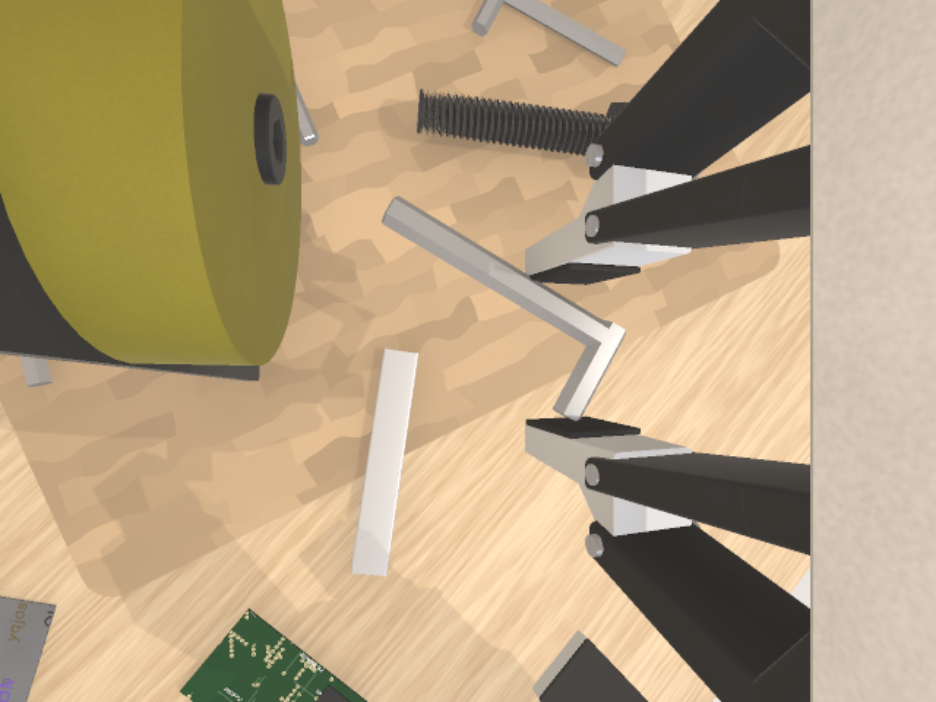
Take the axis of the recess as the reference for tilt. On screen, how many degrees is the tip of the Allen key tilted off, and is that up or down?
27°, up

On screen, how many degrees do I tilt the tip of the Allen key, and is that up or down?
27°, down

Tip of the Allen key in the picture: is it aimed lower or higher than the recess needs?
higher

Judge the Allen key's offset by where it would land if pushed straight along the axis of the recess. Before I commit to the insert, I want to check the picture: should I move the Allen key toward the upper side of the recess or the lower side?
Move it toward the upper side in the picture.

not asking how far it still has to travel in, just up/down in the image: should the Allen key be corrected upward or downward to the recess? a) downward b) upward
b

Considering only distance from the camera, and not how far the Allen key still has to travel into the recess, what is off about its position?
It is too far from the camera

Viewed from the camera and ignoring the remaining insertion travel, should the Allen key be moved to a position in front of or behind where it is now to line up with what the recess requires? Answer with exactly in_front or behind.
in_front
